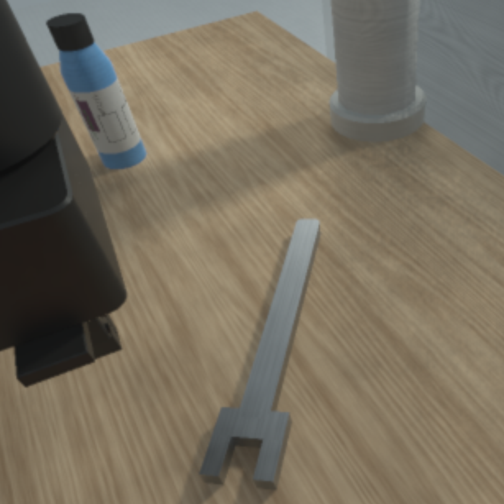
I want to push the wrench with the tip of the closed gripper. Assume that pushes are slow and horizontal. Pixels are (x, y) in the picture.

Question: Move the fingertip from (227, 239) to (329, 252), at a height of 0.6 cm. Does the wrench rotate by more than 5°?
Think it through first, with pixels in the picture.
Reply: In the picture, it goes mostly right.
The center of mass is at (277, 339).
The push's line passes above the center of mass.
Pushing right, above the center of mass, turns it clockwise.
Answer: Yes.
